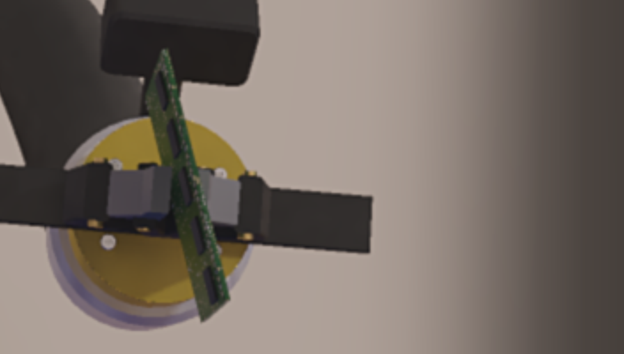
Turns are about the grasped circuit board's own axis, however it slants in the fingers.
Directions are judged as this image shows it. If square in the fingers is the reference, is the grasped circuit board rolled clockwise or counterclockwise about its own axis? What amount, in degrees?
18.3 degrees counterclockwise
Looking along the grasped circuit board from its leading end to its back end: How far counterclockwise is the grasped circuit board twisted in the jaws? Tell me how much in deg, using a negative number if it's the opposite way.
18.3
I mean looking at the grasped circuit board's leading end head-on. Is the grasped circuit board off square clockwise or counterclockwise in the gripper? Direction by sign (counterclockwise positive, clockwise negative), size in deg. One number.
18.3
